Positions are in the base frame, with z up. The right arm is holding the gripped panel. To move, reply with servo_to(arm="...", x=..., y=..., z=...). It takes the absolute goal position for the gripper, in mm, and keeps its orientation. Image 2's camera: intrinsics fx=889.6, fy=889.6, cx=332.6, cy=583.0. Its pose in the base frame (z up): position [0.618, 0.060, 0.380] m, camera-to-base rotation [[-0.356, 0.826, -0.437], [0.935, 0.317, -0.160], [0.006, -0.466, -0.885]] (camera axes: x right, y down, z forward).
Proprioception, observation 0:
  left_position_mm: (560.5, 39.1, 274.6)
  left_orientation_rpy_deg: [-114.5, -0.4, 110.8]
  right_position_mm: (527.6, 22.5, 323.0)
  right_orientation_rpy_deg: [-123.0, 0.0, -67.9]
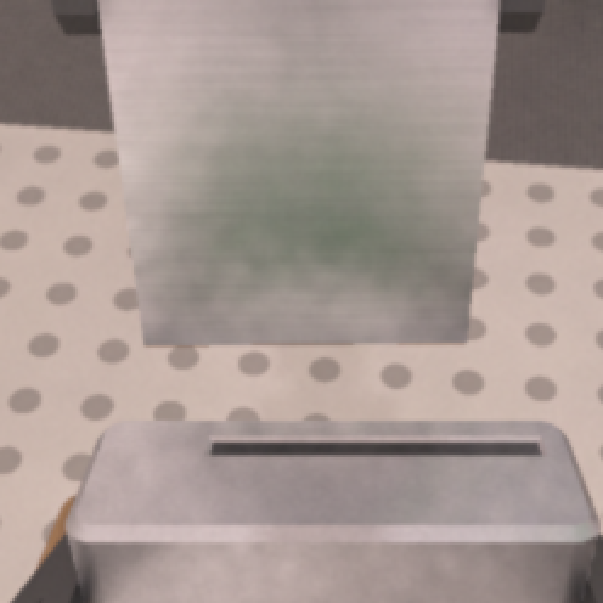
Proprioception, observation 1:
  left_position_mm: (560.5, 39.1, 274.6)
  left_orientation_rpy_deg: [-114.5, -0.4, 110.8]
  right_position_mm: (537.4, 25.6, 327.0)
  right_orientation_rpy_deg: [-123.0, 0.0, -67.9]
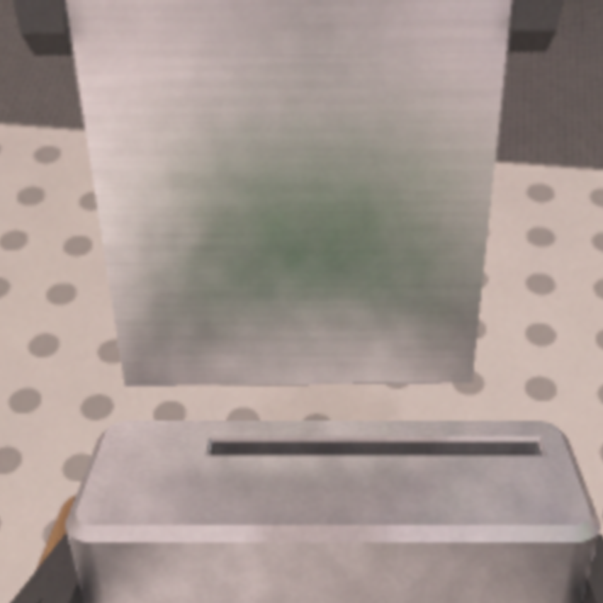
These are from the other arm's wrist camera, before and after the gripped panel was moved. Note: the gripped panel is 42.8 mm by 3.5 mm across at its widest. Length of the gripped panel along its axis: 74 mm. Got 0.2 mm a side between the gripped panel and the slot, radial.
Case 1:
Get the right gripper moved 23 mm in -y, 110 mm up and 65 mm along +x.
servo_to(arm="right", x=602.4, y=2.6, z=437.0)
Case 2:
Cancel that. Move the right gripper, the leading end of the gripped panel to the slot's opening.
servo_to(arm="right", x=537.8, y=36.3, z=318.9)
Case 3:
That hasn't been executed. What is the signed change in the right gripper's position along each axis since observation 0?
(9.8, 3.1, 4.0)
